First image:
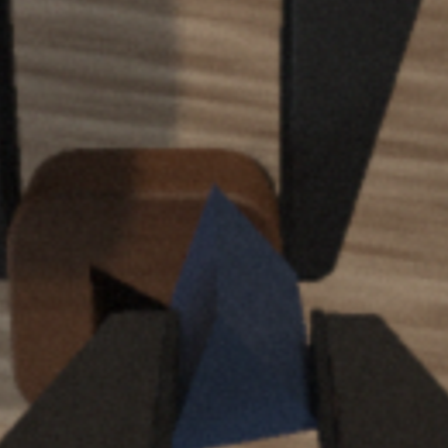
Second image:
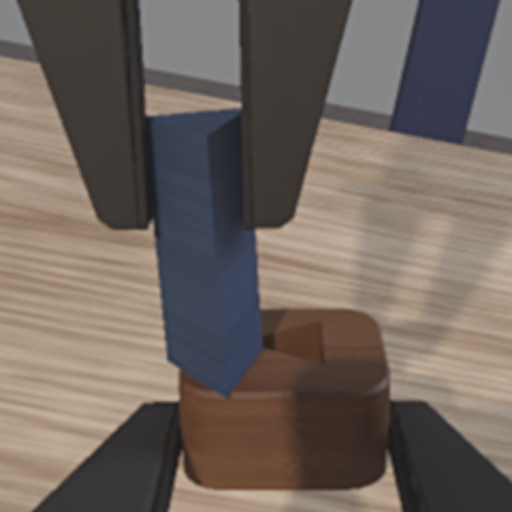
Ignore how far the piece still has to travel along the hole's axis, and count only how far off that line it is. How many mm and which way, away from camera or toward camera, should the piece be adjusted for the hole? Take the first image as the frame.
10.4 mm away from the camera.
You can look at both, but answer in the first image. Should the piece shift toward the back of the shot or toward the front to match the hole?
Toward the back
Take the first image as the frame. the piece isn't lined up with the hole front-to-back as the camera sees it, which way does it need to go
back, away from the camera
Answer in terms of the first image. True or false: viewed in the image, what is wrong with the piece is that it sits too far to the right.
True
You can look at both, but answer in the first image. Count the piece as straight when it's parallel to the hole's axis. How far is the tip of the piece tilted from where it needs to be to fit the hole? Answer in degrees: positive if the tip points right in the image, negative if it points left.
-2°
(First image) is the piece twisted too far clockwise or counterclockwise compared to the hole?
clockwise
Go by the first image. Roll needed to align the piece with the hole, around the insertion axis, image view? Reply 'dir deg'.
ccw 19
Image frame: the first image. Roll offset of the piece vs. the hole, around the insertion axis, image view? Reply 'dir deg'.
cw 19
